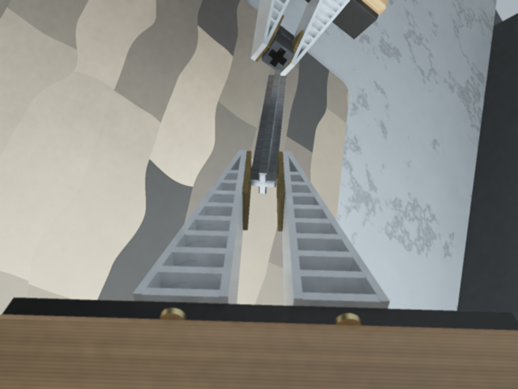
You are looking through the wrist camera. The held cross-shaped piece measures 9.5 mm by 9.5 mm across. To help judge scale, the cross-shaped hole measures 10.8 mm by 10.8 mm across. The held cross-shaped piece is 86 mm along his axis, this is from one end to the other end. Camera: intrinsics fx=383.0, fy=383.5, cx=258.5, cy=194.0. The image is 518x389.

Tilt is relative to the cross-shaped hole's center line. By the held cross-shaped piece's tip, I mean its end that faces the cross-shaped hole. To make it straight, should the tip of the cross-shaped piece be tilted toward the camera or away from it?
The tip should be tilted 7° away from the camera.
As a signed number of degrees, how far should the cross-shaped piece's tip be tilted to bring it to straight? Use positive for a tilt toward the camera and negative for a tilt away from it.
-7°
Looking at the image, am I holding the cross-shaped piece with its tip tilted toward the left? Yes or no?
No
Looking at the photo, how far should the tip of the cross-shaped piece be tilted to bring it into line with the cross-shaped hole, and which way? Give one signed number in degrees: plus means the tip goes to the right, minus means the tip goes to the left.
-5°
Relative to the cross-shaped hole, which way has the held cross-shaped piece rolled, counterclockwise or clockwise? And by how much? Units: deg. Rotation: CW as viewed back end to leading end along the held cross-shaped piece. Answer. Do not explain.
33 degrees counterclockwise
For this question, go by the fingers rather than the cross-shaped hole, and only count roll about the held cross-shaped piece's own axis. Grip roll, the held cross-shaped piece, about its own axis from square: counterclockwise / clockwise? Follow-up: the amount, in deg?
0 degrees
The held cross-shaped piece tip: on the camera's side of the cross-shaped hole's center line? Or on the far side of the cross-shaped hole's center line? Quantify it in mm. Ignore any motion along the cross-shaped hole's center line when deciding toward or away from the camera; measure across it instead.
3.4 mm to the far side
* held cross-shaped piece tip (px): (277, 77)
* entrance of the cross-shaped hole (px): (277, 57)
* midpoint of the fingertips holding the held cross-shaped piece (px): (264, 169)
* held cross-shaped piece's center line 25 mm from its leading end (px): (274, 100)
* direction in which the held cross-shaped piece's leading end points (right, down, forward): [0.10, -0.67, 0.74]
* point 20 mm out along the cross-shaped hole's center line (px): (278, 67)
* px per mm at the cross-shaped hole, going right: 1.8
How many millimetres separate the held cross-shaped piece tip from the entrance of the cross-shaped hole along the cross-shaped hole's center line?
Can't tell exactly when looking along the axis: roughly 15 to 40 mm. A look from the side would settle it.
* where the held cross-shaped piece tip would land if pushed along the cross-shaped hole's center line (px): (277, 63)
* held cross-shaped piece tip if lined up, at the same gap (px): (278, 70)
